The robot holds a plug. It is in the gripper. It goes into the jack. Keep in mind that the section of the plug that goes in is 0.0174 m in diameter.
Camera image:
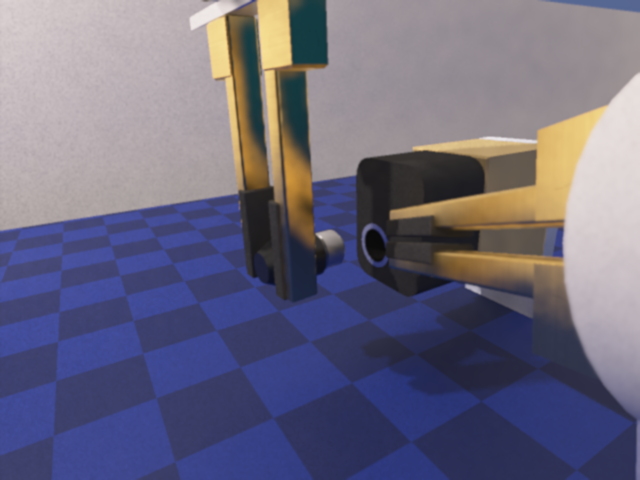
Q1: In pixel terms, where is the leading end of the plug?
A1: (337, 246)

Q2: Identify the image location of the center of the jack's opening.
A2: (374, 245)

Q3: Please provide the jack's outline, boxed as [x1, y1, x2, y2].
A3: [364, 228, 385, 262]

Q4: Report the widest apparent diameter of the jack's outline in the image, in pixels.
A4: 35 px

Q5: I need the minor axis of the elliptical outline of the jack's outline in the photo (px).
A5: 20 px

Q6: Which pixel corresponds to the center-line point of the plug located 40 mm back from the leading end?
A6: (263, 267)

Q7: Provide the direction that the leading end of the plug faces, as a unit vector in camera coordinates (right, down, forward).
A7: [0.82, -0.22, 0.53]

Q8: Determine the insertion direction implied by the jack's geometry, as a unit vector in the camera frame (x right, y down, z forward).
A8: [0.86, -0.20, 0.46]

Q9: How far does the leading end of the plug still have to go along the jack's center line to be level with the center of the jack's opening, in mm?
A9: 22.5 mm

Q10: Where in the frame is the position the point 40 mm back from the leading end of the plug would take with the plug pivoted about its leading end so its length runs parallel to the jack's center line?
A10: (260, 265)

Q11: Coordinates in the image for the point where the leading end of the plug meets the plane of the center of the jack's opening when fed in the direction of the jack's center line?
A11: (374, 237)

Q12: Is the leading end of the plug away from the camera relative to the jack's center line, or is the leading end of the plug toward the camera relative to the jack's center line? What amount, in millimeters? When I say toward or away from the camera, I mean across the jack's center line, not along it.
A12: Toward, 1.8 mm

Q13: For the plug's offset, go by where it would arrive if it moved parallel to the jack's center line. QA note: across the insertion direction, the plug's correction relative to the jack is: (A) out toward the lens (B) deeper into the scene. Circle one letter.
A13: B

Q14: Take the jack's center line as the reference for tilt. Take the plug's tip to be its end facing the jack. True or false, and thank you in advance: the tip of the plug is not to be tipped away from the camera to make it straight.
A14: True

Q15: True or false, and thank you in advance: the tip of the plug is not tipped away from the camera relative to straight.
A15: False
